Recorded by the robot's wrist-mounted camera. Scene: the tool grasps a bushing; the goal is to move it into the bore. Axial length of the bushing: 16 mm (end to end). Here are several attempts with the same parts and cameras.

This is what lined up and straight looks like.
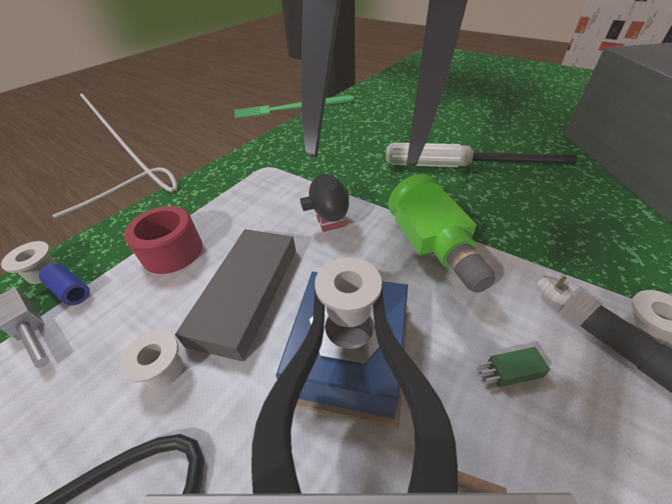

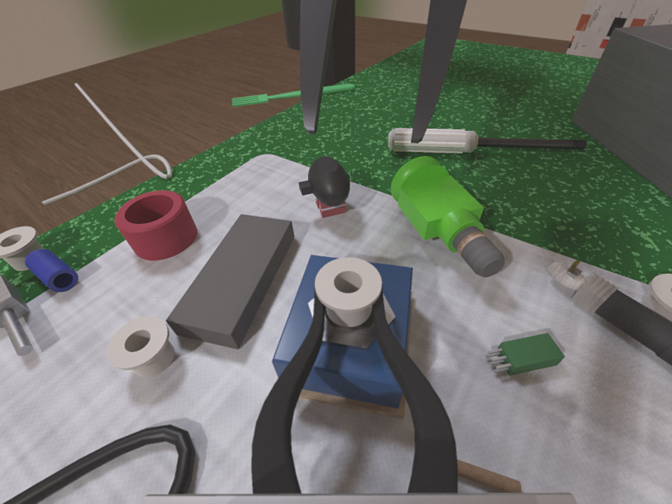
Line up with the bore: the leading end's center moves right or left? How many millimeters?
right, 1 mm

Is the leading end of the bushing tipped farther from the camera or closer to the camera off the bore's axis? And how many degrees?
0 degrees

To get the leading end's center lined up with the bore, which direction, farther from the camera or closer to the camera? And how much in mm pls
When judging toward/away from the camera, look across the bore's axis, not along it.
0 mm
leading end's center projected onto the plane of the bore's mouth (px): (348, 309)

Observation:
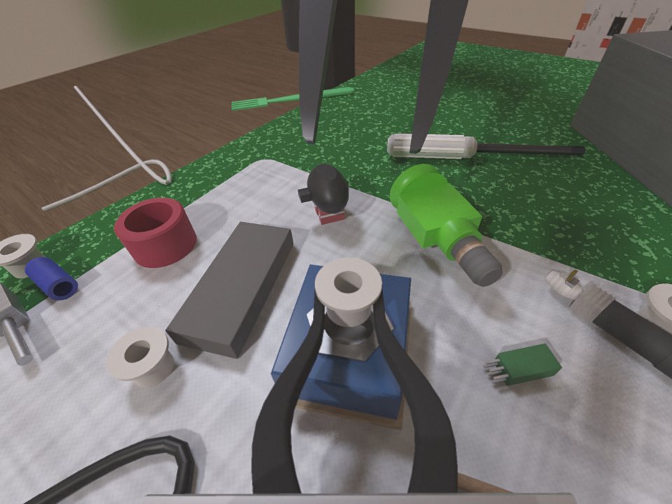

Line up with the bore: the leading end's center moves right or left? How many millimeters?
0 mm

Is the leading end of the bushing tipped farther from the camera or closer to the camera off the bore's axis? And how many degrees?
0 degrees

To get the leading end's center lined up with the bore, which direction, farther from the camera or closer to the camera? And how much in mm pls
closer, 3 mm
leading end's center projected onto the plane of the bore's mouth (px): (349, 314)

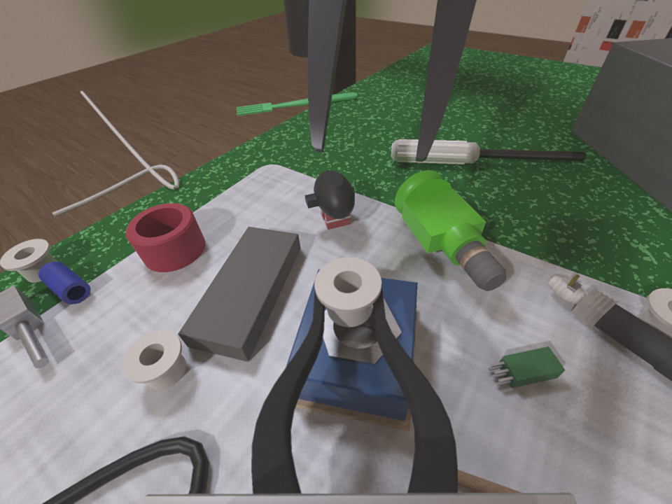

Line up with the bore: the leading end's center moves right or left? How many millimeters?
right, 4 mm

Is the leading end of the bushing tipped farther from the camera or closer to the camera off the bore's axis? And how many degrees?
0 degrees

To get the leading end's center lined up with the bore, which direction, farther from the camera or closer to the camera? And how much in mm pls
closer, 2 mm
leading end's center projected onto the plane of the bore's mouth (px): (349, 321)

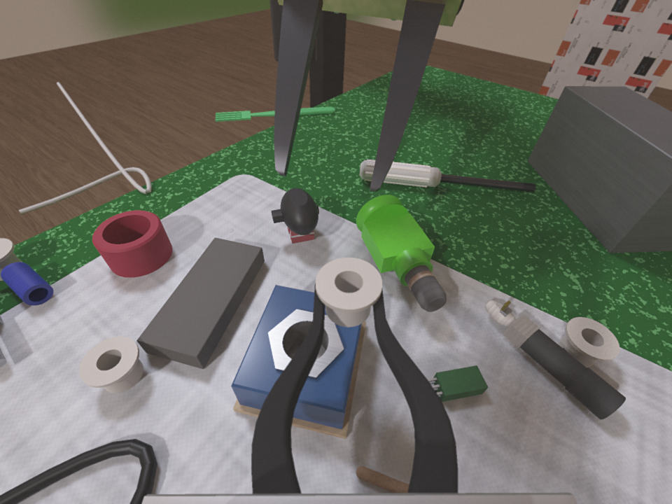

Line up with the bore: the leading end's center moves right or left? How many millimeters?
left, 18 mm

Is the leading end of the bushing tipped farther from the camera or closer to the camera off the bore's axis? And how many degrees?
0 degrees
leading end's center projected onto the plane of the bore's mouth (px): (344, 341)

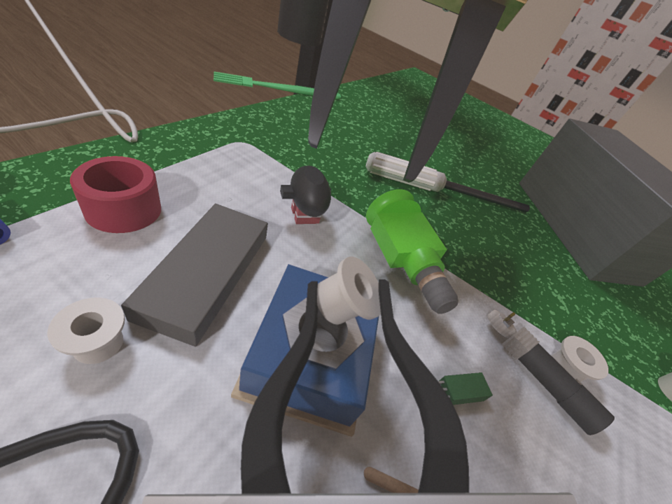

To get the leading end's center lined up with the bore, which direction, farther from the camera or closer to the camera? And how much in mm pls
closer, 3 mm
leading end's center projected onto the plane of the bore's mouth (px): (323, 321)

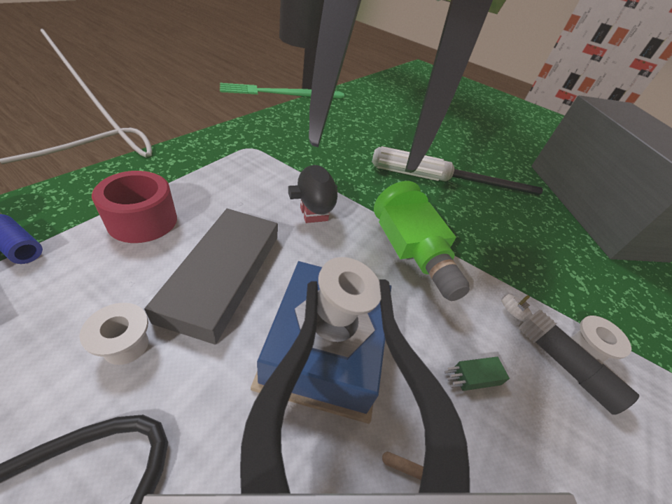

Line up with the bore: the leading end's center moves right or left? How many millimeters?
right, 1 mm

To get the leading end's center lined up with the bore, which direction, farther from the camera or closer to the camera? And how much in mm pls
farther, 2 mm
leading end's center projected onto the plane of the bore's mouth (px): (331, 323)

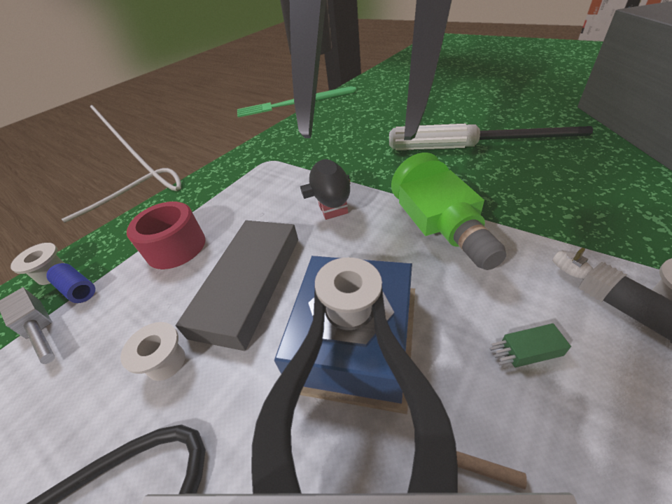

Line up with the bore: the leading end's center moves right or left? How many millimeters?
0 mm

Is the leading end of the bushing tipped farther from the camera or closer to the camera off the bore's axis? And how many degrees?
farther, 1 degree

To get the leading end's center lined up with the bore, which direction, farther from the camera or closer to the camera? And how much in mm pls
farther, 2 mm
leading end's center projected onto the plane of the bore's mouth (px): (349, 311)
